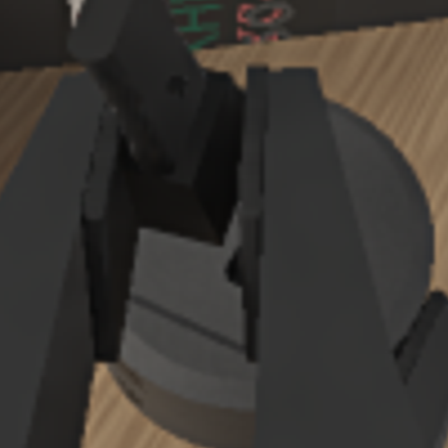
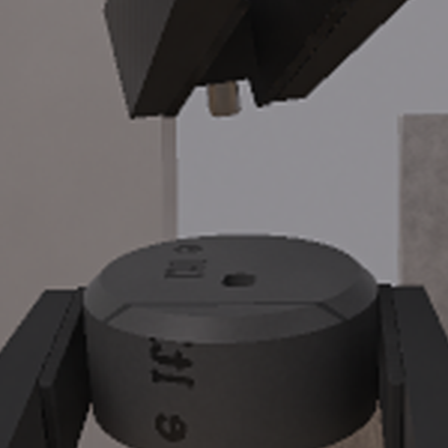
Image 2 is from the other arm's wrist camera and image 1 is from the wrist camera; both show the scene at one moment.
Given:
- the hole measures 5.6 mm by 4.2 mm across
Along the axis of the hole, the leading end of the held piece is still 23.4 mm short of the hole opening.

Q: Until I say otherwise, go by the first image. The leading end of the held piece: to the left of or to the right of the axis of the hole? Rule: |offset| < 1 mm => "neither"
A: Left
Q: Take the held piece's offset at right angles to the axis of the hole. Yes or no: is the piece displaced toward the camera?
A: Yes
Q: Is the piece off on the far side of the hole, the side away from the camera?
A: No
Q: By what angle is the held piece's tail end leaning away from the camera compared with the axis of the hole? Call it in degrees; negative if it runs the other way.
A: -3
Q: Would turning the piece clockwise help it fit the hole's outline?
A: Yes.
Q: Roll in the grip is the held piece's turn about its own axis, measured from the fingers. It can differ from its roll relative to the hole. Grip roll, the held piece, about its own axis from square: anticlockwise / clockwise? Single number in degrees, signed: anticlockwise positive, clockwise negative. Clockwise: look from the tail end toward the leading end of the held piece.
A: -18
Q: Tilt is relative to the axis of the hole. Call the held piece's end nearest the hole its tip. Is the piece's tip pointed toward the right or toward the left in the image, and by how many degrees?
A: Toward the right, 8°
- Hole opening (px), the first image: [249, 264]
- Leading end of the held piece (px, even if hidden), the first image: [212, 197]
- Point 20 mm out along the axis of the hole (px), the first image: [240, 180]
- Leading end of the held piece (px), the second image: [225, 110]
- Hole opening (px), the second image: [238, 279]
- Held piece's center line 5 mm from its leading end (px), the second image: [219, 71]
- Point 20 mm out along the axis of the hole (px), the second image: [233, 130]
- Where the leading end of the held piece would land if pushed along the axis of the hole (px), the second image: [231, 290]
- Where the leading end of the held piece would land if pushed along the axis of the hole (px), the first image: [225, 293]
